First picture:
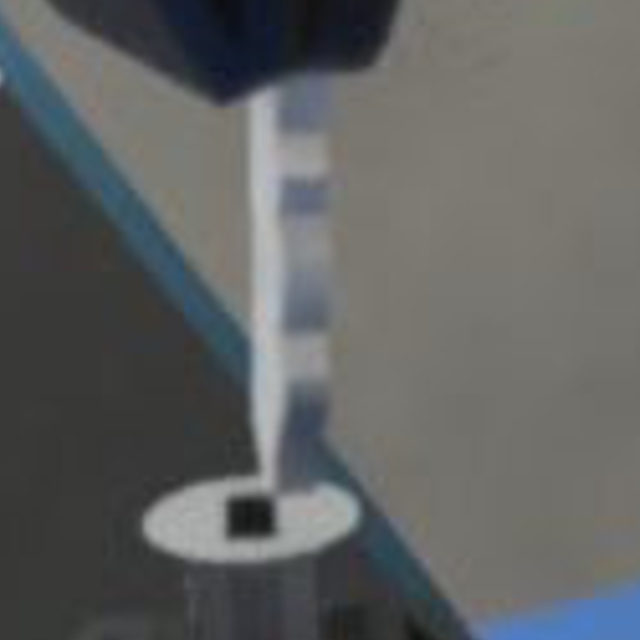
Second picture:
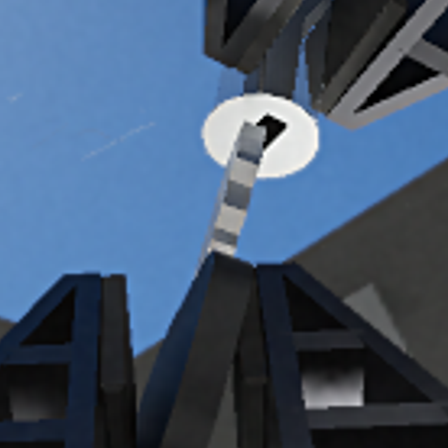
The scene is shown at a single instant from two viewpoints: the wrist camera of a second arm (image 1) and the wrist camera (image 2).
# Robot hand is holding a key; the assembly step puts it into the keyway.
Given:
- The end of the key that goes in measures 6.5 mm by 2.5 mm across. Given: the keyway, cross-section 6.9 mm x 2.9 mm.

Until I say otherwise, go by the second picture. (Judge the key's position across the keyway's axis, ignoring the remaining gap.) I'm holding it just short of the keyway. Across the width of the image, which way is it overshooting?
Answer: To the left.

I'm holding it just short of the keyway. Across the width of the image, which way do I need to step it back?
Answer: To the right.

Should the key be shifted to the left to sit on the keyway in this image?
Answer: No

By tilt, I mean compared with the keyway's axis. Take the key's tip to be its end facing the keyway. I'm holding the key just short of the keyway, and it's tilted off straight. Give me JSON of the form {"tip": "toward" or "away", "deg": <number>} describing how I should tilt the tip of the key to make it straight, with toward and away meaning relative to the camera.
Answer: {"tip": "away", "deg": 3}

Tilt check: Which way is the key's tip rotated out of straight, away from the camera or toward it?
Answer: The tip is rotated 3° toward the camera.

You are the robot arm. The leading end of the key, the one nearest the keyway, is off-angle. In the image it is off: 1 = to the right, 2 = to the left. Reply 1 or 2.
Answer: 1

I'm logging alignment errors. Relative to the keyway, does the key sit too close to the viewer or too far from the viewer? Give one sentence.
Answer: It sits too close to the viewer.

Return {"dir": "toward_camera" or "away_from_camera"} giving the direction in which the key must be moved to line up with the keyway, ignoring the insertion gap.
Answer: {"dir": "away_from_camera"}

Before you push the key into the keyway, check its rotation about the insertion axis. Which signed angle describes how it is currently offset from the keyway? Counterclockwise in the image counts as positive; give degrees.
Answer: +13°

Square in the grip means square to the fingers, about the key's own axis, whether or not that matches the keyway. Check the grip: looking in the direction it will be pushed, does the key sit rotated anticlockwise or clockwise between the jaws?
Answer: It sits rotated clockwise between the jaws.

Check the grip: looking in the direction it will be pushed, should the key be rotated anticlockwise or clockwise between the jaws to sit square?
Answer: It should be rotated anticlockwise between the jaws.

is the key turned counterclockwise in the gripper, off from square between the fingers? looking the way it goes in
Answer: no
